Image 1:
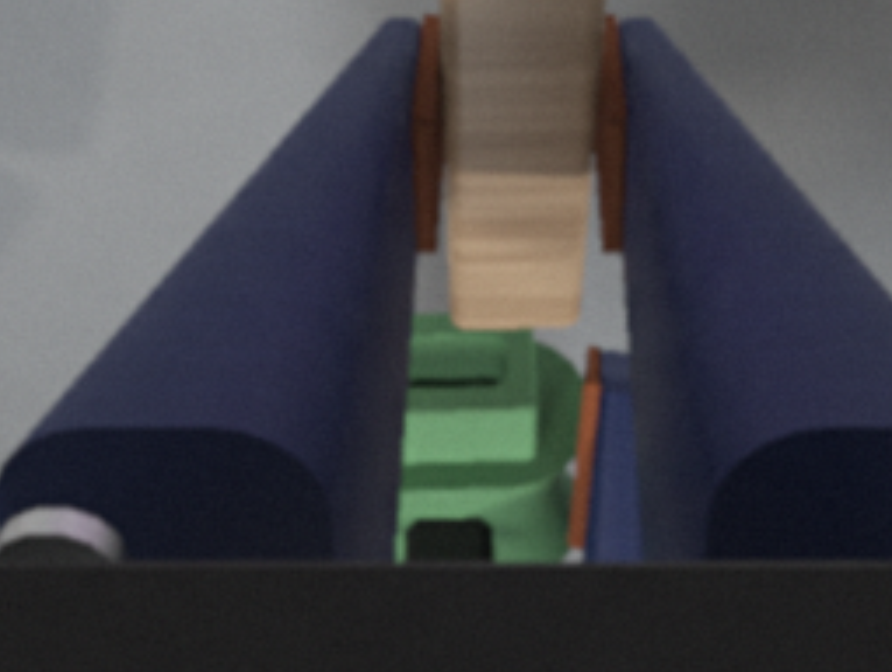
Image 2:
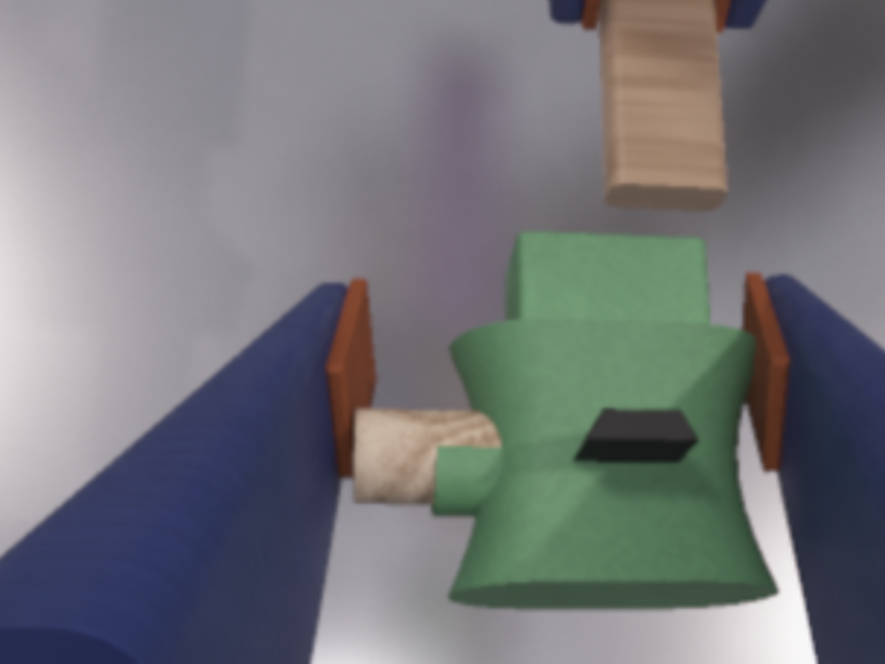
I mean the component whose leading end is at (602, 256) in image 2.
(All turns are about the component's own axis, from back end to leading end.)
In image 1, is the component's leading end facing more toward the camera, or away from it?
toward

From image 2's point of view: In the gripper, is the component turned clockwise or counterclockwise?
clockwise

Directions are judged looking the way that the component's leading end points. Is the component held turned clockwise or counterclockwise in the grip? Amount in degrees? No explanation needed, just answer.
8.7° clockwise
